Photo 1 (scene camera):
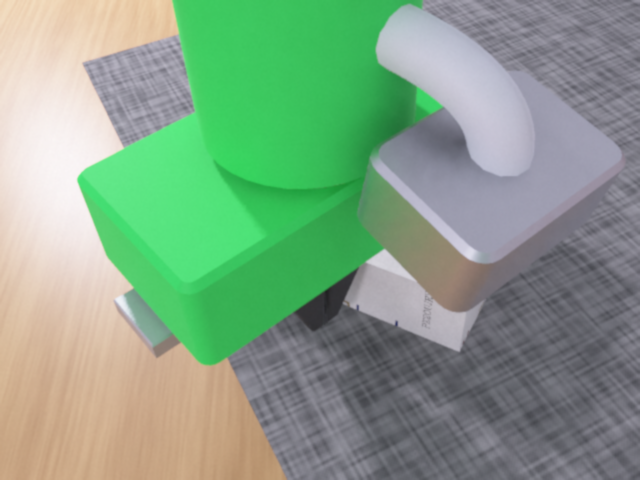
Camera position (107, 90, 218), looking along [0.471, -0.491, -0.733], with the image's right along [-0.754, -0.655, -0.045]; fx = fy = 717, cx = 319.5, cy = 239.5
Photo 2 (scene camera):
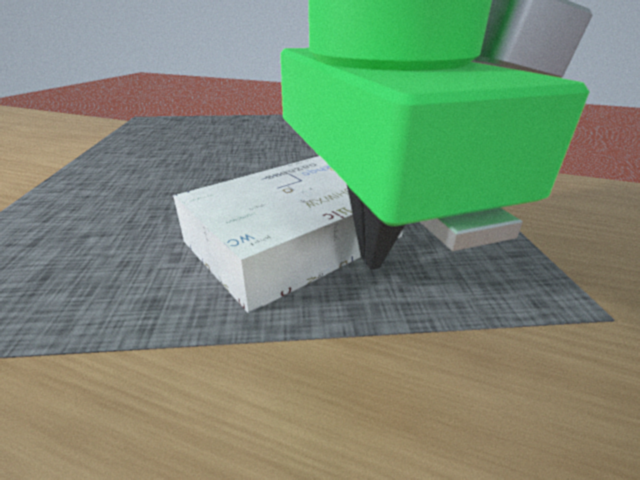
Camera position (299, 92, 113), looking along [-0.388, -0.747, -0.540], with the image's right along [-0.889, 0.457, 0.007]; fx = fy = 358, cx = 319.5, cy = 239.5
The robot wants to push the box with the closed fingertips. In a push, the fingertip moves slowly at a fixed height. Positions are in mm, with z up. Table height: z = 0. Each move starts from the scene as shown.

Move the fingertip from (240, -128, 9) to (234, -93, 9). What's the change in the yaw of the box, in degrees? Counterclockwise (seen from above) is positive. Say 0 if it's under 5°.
0

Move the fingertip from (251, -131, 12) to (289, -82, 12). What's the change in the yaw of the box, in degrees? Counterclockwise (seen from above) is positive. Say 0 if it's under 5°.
21

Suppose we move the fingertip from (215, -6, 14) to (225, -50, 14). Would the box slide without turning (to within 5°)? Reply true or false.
true

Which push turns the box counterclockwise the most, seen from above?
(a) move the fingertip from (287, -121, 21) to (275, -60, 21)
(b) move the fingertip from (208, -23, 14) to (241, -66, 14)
(a)

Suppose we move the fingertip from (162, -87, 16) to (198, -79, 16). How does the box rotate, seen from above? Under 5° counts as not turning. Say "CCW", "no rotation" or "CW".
no rotation

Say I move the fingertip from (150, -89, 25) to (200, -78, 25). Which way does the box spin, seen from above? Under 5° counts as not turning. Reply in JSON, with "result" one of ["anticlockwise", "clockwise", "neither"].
{"result": "neither"}

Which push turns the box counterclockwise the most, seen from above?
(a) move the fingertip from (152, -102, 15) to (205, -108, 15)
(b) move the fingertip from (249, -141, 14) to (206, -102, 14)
(a)
